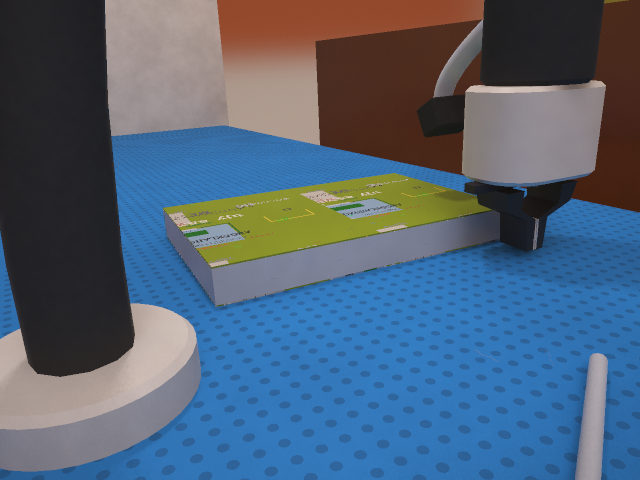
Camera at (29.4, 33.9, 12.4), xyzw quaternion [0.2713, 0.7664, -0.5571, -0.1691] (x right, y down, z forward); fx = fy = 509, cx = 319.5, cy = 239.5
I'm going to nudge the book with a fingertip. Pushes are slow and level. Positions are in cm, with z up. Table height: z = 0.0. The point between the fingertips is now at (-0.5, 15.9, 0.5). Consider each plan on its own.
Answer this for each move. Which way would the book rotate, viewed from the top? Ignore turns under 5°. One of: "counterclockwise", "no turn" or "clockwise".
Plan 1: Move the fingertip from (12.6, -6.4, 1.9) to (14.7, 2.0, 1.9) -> counterclockwise
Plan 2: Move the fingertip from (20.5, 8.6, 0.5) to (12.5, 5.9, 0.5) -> no turn
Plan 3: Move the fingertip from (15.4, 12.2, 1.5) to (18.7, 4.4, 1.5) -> clockwise
